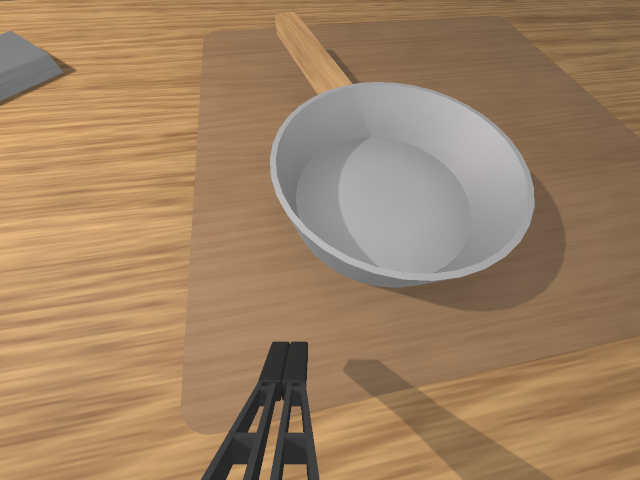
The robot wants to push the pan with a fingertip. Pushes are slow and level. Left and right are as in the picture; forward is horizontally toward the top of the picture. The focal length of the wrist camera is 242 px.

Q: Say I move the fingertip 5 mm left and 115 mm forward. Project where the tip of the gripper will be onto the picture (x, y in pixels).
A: (293, 156)

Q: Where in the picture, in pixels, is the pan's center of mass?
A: (379, 177)

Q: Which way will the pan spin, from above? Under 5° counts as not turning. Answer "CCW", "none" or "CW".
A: CW
